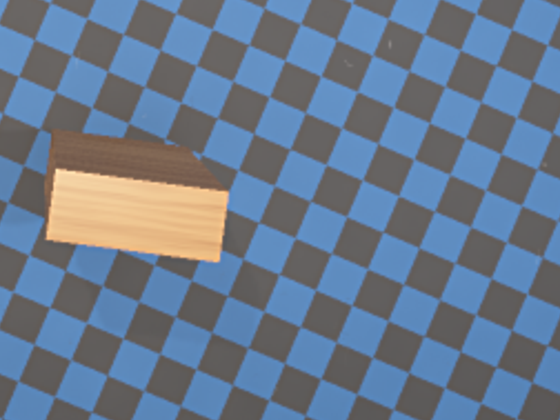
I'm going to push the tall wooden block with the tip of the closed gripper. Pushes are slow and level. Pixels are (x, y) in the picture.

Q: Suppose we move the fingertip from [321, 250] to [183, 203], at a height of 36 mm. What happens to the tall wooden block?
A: It slides along with almost no turn.
